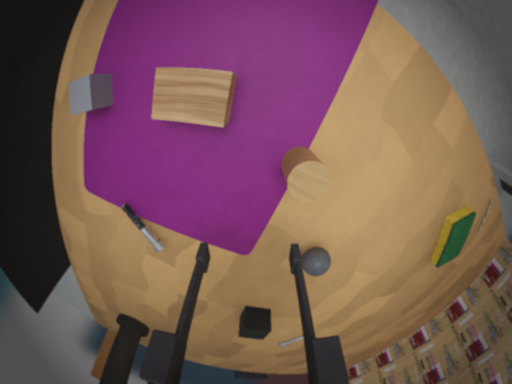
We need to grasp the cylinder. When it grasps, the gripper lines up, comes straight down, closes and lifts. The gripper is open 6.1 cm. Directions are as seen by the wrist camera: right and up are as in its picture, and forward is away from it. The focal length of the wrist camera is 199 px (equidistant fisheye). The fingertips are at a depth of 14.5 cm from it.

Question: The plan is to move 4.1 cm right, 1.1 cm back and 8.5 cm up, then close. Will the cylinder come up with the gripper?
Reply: No.
